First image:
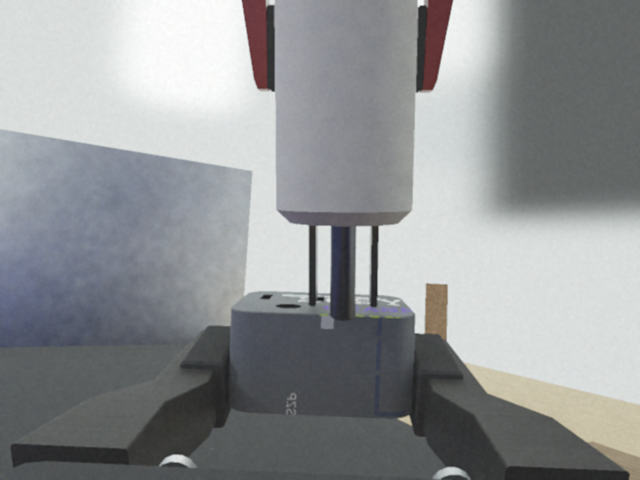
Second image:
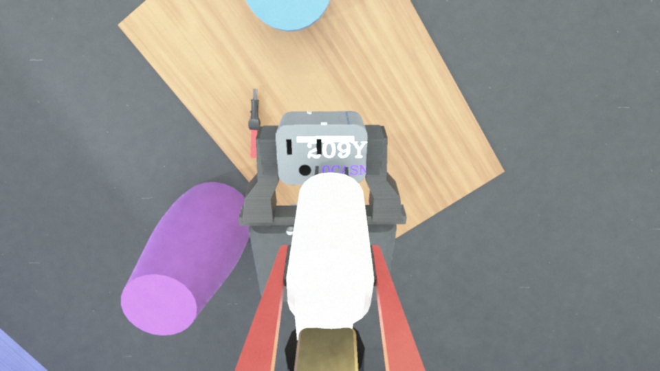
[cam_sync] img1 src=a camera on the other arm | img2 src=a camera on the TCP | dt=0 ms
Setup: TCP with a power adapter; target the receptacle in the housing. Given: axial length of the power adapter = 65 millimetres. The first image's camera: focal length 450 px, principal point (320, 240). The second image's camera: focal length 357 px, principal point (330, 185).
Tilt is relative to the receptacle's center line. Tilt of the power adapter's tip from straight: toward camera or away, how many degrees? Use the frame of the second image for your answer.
Toward, 4°

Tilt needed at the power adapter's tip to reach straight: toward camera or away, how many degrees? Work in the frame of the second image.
Away, 4°

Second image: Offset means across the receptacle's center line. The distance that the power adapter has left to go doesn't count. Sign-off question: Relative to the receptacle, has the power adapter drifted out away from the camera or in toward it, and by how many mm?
Out away from the camera, 11.0 mm

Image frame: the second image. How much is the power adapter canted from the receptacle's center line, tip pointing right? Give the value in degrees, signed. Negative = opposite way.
1

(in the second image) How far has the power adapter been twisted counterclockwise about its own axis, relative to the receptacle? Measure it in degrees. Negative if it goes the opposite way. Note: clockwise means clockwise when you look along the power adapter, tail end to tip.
-2

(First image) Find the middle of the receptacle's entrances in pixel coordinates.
(291, 301)

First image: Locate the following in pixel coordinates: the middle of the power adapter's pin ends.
(342, 309)

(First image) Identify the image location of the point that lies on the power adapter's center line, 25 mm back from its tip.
(344, 185)

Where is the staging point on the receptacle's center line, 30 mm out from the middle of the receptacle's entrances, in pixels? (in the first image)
(295, 169)

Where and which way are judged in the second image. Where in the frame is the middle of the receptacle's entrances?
(304, 158)

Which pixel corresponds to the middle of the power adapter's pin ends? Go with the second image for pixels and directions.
(331, 182)

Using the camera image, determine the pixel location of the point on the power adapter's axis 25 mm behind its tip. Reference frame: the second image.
(330, 215)

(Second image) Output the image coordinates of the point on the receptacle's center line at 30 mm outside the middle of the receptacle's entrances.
(300, 190)

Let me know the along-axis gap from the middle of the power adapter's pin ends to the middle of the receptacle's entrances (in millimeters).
0.7

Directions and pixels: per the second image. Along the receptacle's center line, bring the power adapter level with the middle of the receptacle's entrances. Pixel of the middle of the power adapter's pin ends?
(331, 181)

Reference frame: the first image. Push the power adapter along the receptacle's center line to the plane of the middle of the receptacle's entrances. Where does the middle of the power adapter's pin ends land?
(342, 313)

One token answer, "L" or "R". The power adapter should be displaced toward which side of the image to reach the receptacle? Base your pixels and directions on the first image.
L
